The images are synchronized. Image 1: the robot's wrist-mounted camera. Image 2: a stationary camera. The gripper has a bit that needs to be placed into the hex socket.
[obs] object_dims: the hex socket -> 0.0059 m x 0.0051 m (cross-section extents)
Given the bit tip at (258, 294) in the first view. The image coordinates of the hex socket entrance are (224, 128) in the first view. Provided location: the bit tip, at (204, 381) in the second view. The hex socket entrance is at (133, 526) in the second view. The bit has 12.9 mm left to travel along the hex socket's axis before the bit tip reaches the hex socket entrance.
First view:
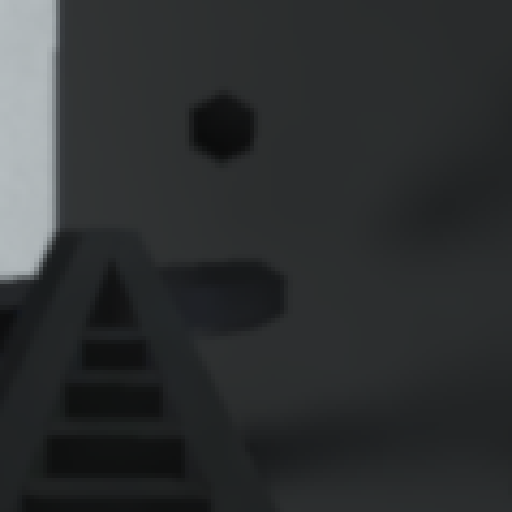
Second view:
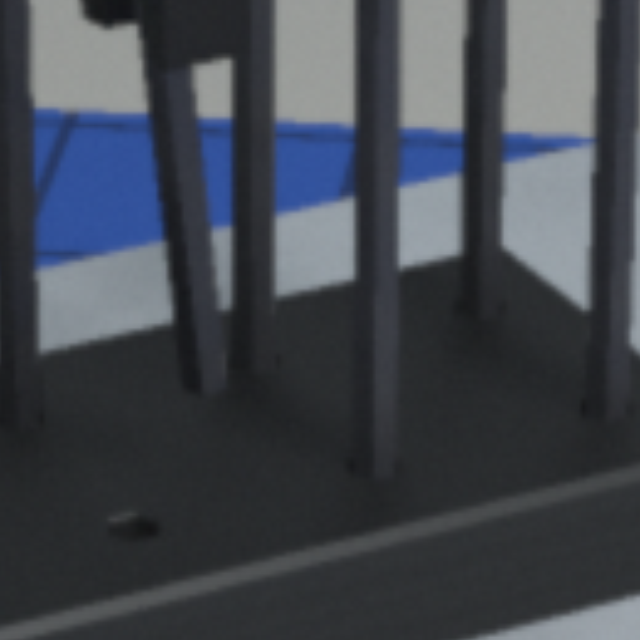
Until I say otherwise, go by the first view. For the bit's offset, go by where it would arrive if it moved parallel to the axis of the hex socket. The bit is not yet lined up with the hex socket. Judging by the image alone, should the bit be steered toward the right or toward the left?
Toward the left
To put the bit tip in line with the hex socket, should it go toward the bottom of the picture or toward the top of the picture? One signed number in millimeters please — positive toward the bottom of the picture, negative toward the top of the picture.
-11
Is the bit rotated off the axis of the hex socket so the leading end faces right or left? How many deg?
13° right
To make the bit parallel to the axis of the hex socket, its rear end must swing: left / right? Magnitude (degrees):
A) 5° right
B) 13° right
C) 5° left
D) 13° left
B
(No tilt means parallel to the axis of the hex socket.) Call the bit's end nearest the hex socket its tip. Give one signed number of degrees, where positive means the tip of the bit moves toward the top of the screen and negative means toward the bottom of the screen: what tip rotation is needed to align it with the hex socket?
12
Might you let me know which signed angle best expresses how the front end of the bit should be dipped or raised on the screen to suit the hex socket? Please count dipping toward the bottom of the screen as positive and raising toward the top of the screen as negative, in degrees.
-12°
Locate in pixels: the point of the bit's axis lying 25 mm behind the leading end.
(155, 306)
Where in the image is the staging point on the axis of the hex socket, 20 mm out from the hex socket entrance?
(202, 177)
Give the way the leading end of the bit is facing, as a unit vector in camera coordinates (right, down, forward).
[0.28, -0.01, 0.96]
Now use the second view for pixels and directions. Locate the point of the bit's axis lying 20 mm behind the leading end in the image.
(188, 242)
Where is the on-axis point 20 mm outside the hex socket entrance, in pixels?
(130, 357)
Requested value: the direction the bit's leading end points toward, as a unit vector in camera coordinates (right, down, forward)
[0.08, 0.66, 0.74]
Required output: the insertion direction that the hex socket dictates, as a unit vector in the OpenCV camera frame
[0.01, 0.85, 0.52]
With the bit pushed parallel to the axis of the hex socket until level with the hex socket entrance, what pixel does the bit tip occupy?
(205, 488)
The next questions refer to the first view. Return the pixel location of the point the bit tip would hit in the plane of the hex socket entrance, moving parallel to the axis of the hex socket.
(268, 256)
